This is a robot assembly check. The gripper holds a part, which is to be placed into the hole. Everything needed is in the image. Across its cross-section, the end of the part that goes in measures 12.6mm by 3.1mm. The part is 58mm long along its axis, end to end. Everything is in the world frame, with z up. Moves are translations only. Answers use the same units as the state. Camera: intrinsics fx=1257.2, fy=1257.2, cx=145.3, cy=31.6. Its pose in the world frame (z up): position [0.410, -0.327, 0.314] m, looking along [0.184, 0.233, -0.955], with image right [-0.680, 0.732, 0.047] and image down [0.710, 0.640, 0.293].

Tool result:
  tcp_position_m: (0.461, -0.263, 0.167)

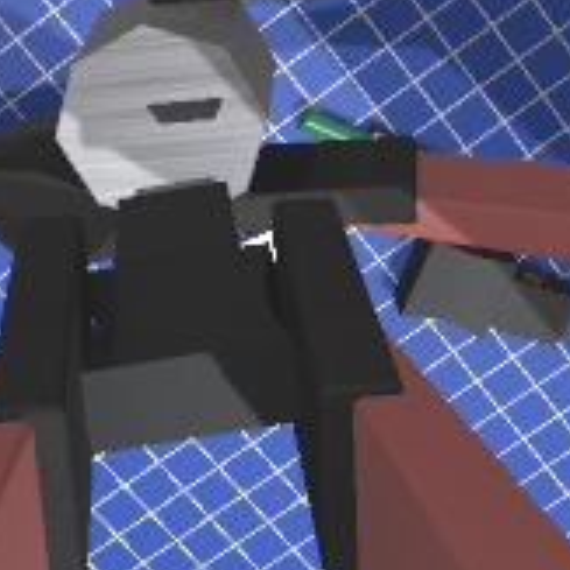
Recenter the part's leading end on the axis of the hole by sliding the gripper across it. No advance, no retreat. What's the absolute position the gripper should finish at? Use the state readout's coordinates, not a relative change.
(0.462, -0.265, 0.167)
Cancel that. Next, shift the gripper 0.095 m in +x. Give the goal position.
(0.556, -0.263, 0.167)
